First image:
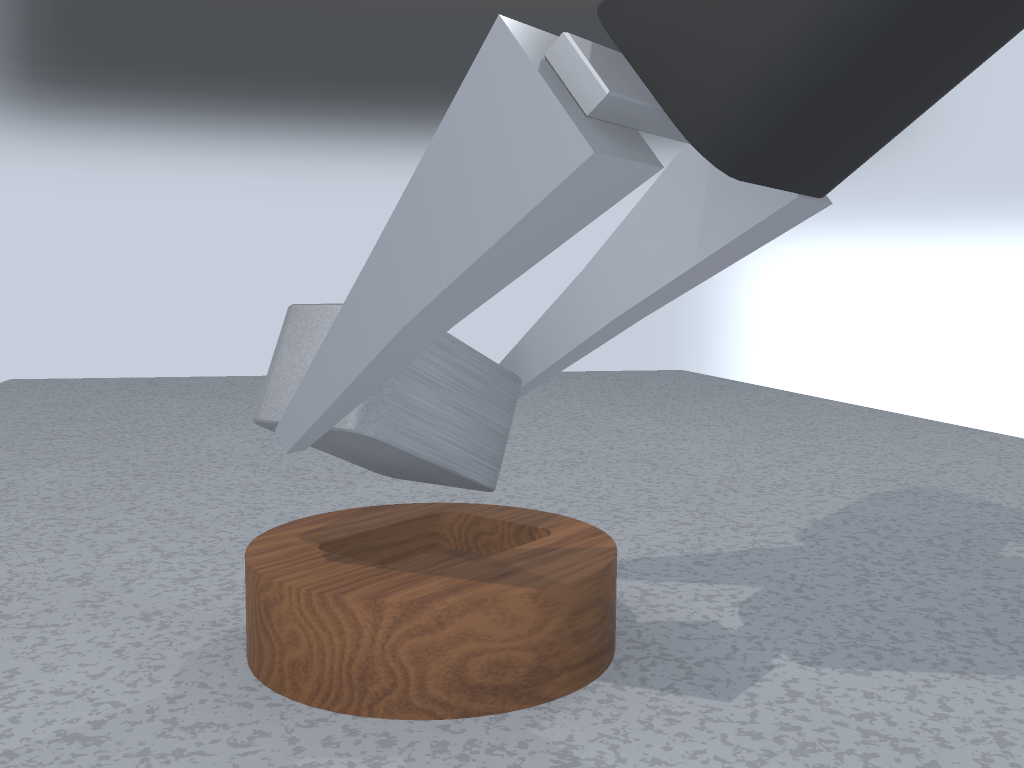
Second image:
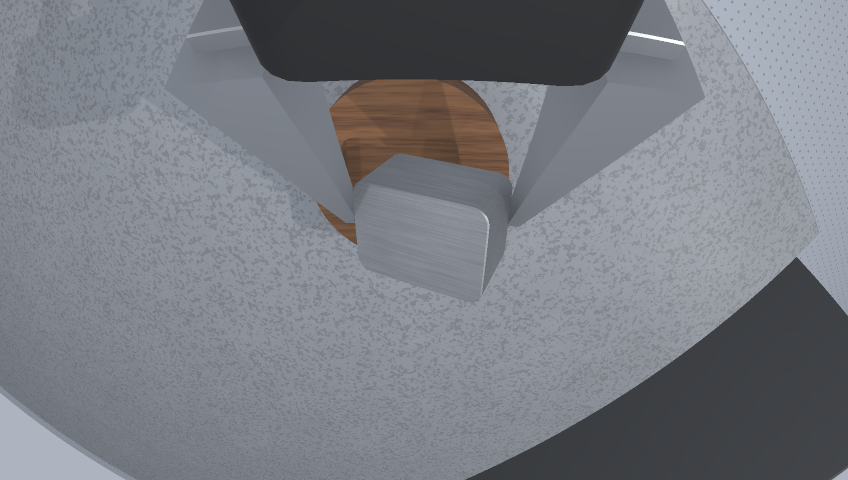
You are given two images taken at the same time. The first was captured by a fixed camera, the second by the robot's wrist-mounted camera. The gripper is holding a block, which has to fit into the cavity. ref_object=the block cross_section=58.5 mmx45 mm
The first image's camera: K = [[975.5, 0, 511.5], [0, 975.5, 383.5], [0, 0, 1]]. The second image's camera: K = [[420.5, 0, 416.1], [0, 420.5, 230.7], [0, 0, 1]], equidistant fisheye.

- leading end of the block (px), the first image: (377, 458)
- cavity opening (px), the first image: (438, 539)
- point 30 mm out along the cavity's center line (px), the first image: (438, 437)
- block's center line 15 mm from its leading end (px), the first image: (392, 405)
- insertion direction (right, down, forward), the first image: [-0.01, 1.00, 0.10]
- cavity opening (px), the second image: (399, 179)
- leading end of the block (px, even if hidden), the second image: (447, 206)
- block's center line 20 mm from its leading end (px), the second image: (429, 228)
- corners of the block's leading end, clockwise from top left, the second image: (391, 152), (512, 176), (502, 261), (394, 232)
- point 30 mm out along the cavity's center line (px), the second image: (394, 207)
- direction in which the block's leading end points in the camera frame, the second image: [0.44, -0.50, 0.75]
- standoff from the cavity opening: 27.0 mm
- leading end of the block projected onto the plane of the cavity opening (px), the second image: (446, 181)
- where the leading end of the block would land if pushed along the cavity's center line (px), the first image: (377, 556)

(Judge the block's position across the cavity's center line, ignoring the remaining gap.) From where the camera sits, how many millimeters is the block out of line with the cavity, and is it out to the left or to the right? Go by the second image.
24.1 mm, to the right

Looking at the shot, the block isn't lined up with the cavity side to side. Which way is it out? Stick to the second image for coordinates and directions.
Right

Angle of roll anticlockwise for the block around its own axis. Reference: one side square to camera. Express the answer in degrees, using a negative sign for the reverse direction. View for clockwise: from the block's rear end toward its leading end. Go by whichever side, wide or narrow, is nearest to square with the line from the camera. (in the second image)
33

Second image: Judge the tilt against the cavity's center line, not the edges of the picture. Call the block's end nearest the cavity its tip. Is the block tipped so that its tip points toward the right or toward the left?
Its tip points toward the right.

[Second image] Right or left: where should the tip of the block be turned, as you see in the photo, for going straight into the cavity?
left

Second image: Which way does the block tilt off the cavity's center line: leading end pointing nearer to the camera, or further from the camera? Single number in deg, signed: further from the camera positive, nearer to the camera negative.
-3

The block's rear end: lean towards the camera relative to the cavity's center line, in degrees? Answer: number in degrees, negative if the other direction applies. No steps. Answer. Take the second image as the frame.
-3

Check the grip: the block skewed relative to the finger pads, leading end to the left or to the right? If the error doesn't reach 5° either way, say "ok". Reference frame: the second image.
right

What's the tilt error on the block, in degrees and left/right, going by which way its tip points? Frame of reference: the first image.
15° left

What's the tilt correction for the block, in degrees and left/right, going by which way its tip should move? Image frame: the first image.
15° right

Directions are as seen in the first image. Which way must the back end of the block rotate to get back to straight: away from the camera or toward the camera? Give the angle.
Toward the camera, 19°

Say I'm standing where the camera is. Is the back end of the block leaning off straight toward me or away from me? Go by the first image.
Away
